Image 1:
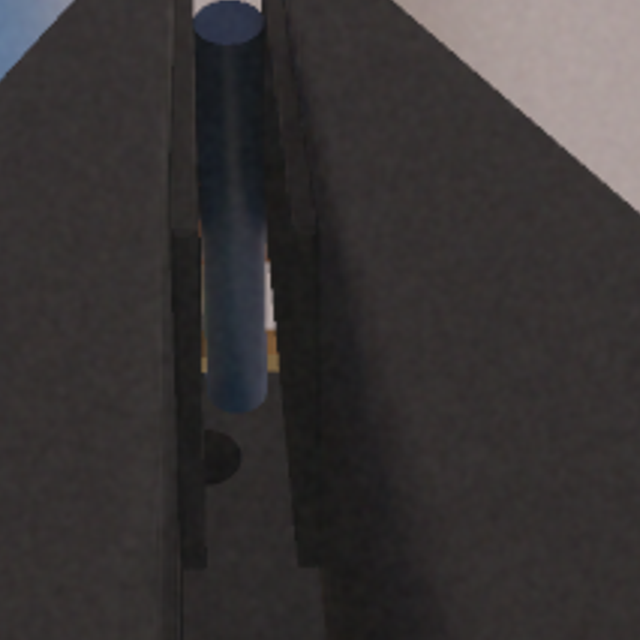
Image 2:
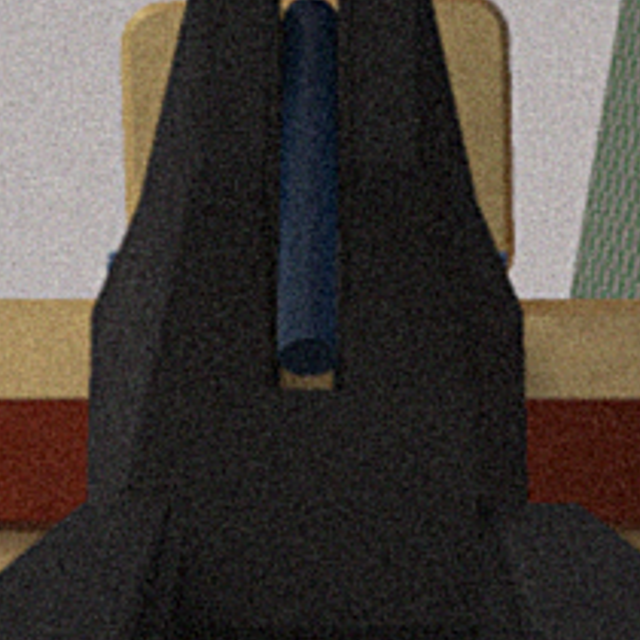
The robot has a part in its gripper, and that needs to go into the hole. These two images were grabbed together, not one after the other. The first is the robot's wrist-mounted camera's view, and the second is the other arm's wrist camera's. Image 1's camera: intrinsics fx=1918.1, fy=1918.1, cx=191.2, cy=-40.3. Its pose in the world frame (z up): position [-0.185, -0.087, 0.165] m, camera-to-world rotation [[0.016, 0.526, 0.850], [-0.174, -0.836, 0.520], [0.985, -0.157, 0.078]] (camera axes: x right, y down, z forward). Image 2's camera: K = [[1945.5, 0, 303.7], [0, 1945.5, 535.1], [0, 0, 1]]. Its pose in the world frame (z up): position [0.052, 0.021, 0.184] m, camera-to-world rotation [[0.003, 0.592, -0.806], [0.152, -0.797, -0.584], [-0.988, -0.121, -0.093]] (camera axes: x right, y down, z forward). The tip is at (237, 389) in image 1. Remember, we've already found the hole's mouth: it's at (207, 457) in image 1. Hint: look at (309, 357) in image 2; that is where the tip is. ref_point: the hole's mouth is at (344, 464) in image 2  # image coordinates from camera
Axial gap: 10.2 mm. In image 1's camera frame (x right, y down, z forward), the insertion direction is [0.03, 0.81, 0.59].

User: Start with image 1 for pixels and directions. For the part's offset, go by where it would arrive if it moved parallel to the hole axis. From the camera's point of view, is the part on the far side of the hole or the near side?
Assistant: The near side
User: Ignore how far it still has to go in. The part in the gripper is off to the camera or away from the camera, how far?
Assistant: To the camera, 2.6 mm.
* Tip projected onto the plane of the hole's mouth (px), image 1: (238, 485)
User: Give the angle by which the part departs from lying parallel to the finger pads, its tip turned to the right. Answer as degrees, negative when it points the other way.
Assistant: 0
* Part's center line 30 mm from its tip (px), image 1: (229, 53)
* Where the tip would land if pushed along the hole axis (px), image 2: (309, 487)
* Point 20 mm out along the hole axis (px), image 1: (200, 260)
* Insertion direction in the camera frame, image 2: [0.00, 0.85, -0.53]
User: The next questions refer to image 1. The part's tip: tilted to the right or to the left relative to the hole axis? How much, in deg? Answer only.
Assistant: 0 degrees
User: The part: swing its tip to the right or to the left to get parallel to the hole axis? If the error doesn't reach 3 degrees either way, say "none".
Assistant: none
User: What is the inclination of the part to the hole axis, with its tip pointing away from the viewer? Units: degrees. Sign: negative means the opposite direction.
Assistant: +1
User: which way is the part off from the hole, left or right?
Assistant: right
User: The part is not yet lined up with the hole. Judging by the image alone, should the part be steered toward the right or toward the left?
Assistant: Toward the left
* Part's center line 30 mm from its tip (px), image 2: (310, 39)
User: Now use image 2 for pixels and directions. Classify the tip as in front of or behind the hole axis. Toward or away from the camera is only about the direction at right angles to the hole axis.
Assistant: Behind
